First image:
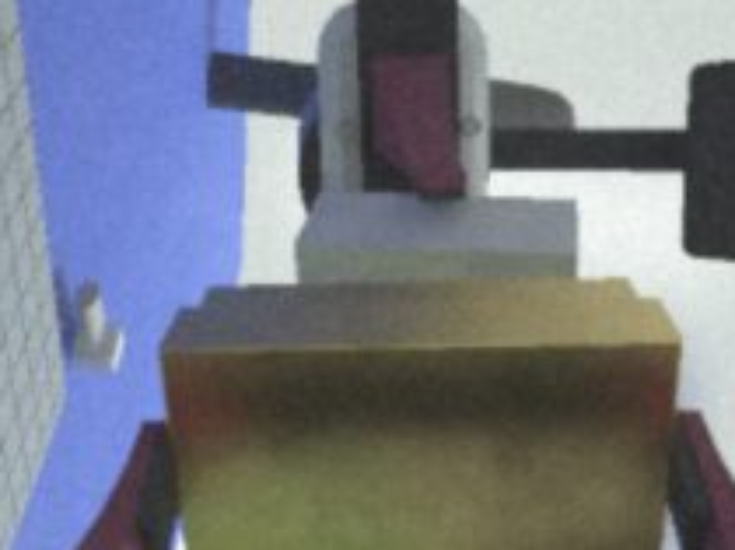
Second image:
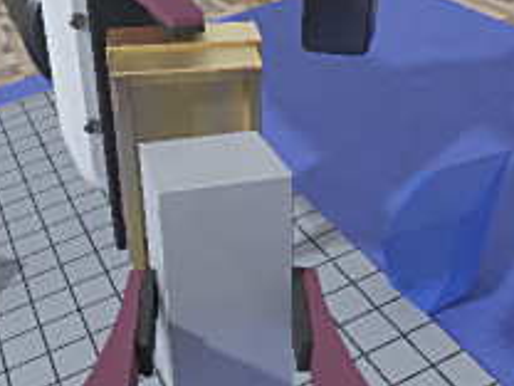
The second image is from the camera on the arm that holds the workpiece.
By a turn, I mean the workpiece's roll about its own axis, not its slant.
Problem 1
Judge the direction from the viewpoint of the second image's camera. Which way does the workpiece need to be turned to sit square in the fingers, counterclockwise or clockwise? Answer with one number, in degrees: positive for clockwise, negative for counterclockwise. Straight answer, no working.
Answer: 1.6
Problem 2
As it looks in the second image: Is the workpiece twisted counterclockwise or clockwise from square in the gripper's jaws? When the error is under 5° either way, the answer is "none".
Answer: none
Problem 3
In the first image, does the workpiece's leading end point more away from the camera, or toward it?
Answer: Toward
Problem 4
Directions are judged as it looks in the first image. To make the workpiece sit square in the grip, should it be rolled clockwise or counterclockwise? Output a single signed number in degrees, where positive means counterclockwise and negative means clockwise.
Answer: 1.6
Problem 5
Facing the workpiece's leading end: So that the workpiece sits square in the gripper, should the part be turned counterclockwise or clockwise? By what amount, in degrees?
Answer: Counterclockwise, 1.6°
